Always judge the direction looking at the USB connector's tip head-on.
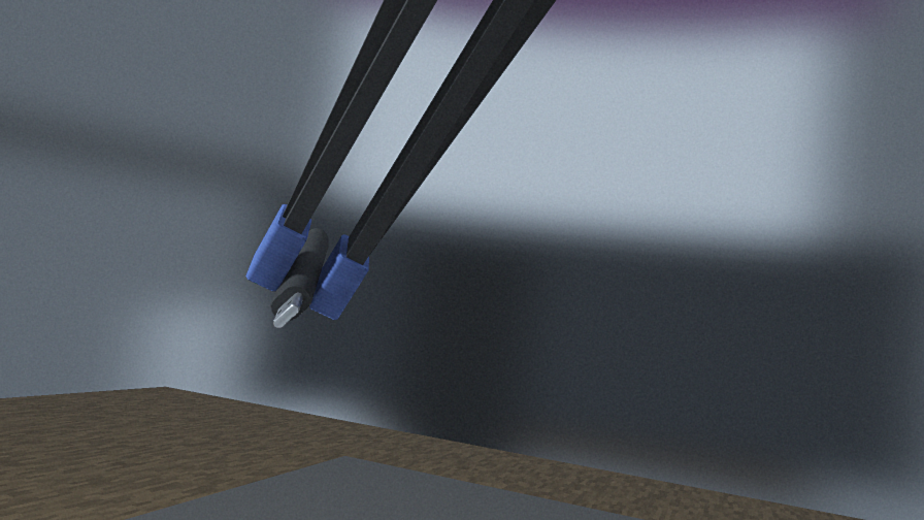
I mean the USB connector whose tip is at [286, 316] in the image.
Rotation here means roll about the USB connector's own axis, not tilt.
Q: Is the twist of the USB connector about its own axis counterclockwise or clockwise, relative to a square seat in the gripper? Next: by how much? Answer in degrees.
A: 15 deg clockwise
